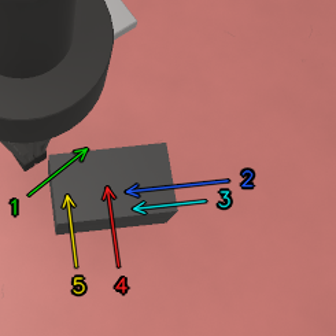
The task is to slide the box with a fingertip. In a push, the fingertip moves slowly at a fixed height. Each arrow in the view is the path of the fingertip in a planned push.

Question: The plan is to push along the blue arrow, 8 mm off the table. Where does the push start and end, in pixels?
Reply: From [228, 180] to [126, 191]

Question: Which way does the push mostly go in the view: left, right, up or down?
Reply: left

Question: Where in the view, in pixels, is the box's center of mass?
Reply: [109, 189]

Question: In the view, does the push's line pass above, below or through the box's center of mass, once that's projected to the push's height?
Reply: Through it

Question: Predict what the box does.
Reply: It slides along with almost no turn.
